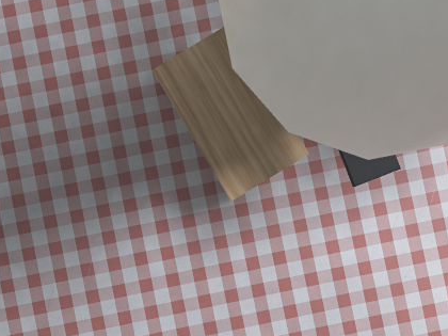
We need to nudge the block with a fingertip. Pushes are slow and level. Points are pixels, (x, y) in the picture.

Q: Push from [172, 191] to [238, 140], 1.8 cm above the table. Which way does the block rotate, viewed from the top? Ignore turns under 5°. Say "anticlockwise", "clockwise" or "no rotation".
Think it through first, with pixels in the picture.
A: In the picture, it goes mostly right.
The center of mass is at [231, 114].
The push's line passes below the center of mass.
Pushing right, below the center of mass, turns it counterclockwise.
Answer: anticlockwise
